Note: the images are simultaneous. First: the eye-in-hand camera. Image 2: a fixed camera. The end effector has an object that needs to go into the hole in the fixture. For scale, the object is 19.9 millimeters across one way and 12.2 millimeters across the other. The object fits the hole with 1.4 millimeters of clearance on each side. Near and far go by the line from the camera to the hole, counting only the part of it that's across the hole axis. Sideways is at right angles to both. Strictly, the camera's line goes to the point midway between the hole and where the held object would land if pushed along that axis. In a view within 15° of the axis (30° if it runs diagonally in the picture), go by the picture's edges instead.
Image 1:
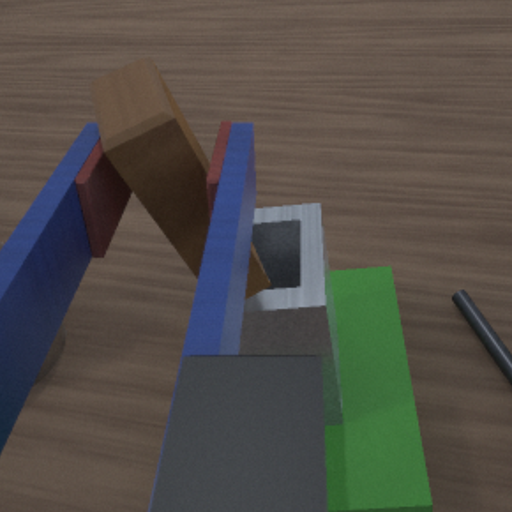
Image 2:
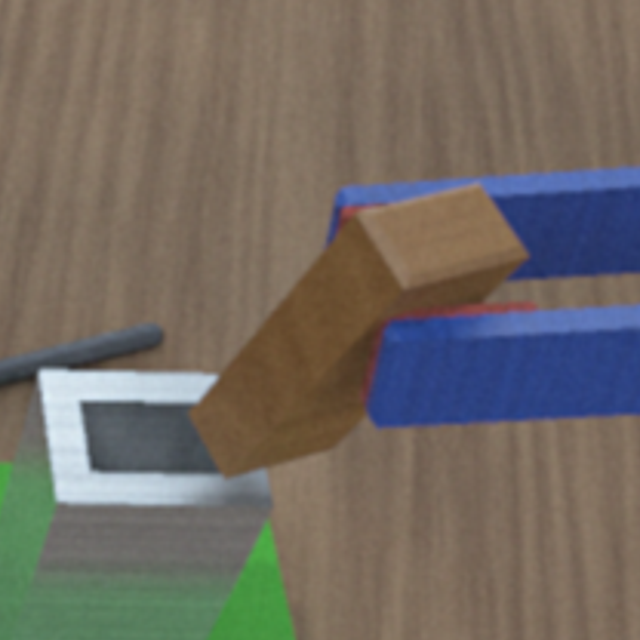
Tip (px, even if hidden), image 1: (235, 267)

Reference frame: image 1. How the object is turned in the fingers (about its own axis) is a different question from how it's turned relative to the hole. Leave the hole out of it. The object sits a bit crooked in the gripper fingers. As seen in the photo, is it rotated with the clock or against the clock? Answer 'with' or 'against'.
against

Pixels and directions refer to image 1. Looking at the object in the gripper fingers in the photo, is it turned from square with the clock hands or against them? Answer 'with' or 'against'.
against
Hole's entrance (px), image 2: (153, 437)
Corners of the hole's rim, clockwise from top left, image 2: (78, 399), (215, 402), (230, 476), (89, 472)
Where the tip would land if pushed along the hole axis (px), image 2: (238, 474)
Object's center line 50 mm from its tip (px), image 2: (420, 258)

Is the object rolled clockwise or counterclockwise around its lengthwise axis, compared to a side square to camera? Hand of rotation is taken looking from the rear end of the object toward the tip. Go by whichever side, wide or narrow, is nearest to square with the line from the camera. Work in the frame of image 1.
Clockwise

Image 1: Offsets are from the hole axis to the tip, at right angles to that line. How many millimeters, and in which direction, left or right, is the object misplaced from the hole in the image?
10.0 mm, left

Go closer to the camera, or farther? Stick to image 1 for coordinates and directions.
Farther.

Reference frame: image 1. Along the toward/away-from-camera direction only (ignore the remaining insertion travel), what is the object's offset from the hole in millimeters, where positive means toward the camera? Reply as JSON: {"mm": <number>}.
{"mm": 10.5}

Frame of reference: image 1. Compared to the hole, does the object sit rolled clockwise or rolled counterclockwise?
Counterclockwise

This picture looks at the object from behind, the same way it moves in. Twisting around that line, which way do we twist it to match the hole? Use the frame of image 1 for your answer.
Clockwise.
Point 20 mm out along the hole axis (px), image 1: (261, 199)
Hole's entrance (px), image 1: (272, 253)

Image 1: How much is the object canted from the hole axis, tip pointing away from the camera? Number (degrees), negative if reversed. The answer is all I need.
+6

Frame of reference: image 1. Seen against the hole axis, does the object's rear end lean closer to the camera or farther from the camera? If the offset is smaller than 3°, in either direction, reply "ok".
Closer

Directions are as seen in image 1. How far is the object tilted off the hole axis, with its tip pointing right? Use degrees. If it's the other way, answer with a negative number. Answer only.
+9

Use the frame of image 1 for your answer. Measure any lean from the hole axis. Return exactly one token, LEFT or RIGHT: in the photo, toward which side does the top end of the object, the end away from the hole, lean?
LEFT
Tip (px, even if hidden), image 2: (256, 434)
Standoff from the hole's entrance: 10.9 mm
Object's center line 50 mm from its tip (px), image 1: (143, 123)
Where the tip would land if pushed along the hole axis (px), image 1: (243, 296)
